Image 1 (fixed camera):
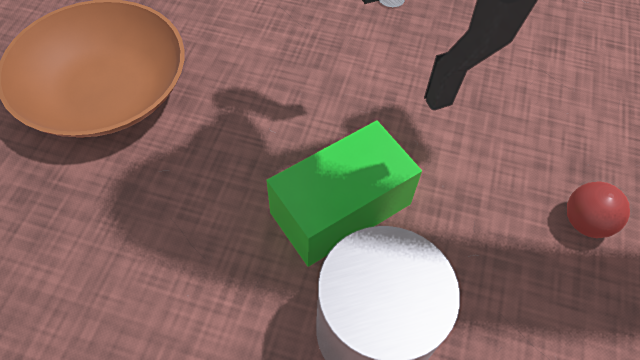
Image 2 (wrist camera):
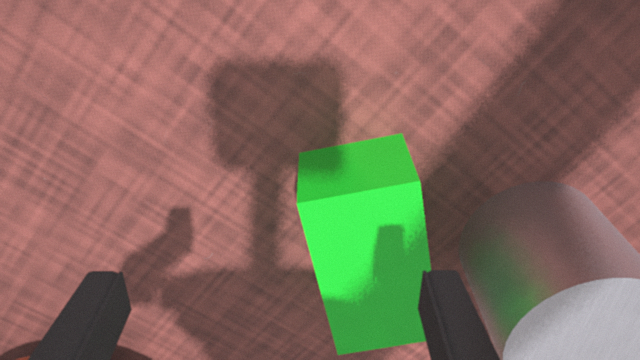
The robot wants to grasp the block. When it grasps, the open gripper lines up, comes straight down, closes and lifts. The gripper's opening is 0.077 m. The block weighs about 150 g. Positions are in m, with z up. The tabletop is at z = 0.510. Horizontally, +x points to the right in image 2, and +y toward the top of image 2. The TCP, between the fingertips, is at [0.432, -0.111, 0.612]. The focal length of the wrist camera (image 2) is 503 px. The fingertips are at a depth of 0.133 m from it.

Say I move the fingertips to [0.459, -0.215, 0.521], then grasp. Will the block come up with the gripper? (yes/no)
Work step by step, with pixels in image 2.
Open fingertips: [271, 322] and [418, 321]
Their height above the table: 0.011 m
Way in: clear.
Between the pads: nothing. They close 0.005 m to the side of it.
Answer: no

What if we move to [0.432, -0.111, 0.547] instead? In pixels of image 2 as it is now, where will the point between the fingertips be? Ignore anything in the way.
[285, 171]
